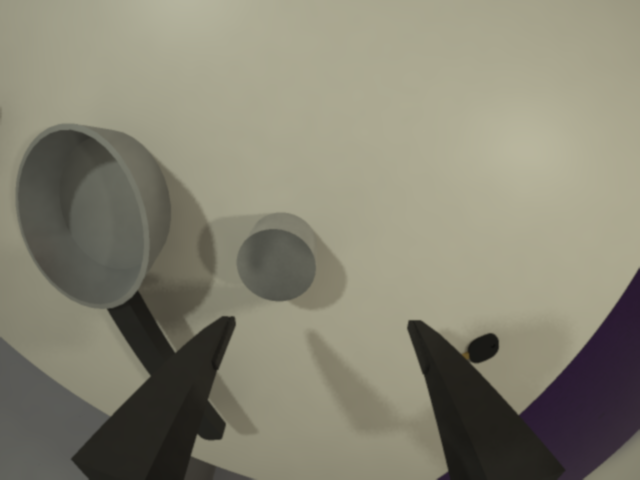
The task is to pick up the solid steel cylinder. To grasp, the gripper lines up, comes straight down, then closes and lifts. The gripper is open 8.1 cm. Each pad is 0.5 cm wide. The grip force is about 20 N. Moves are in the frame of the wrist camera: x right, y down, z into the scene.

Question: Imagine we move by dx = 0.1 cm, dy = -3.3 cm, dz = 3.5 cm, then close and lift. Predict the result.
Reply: A finger hits the solid steel cylinder on the way in.

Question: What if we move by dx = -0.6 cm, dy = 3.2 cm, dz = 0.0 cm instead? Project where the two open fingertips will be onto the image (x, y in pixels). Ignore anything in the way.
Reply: (227, 380) and (391, 385)

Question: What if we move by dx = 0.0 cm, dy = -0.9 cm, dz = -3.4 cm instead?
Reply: (211, 318) and (432, 323)

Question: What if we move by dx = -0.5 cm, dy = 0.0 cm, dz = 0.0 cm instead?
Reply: (225, 320) and (396, 325)

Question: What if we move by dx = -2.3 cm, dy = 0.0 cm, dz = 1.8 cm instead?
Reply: (202, 310) and (354, 316)

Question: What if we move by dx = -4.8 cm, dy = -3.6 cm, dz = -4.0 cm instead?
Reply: (97, 245) and (299, 252)
